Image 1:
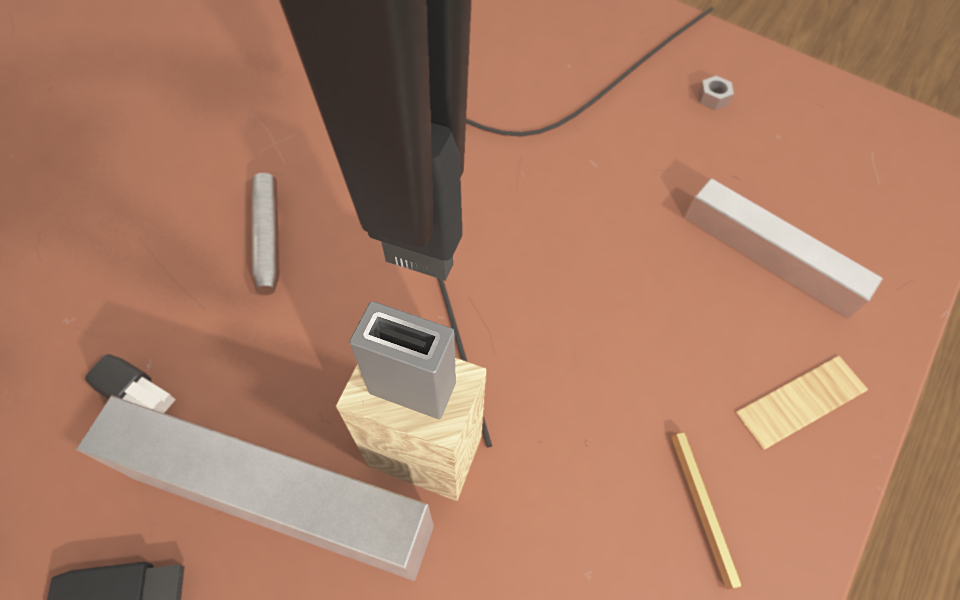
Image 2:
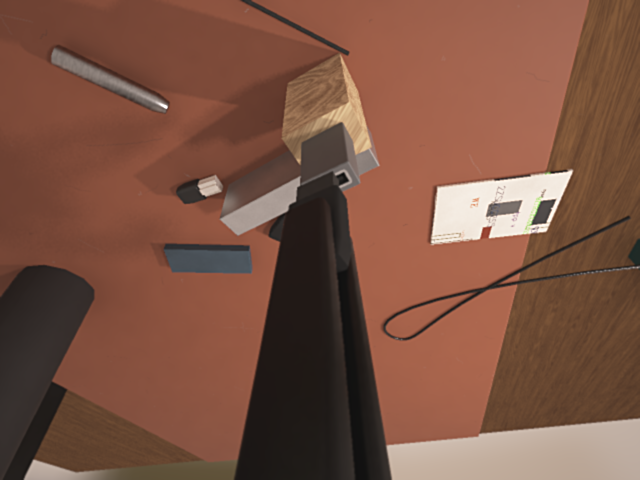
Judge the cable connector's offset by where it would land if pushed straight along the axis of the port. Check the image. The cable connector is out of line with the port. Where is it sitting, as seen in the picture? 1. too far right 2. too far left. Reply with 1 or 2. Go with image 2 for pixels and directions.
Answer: 2
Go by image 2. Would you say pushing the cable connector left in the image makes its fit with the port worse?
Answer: Yes
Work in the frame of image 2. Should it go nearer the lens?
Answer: No
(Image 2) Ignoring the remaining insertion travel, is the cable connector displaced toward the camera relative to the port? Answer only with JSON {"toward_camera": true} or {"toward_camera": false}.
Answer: {"toward_camera": true}
